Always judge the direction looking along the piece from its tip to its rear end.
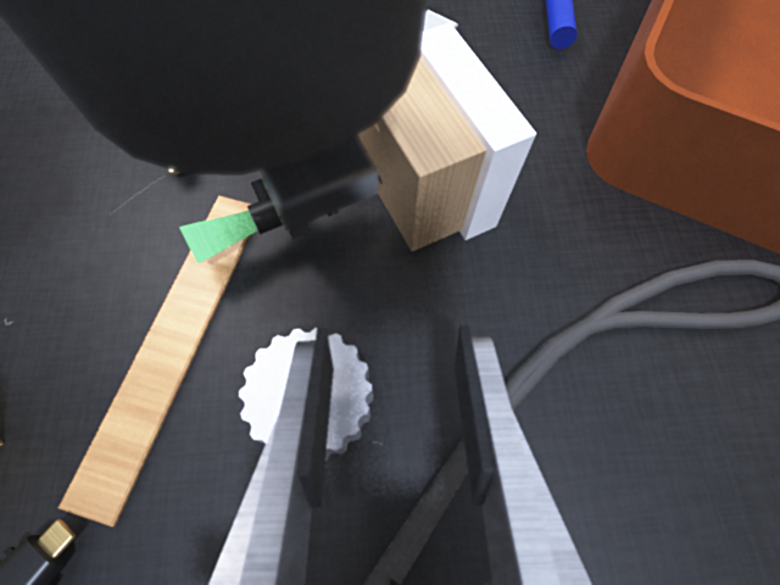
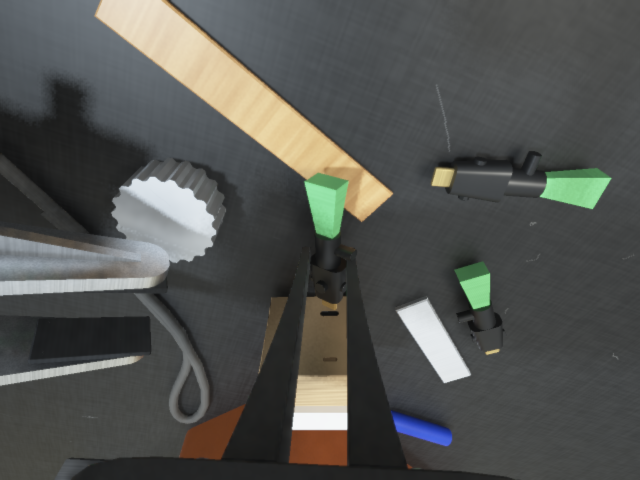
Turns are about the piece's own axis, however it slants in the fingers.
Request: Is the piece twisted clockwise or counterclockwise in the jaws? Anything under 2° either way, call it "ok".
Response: counterclockwise

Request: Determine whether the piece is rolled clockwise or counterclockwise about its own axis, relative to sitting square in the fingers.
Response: counterclockwise
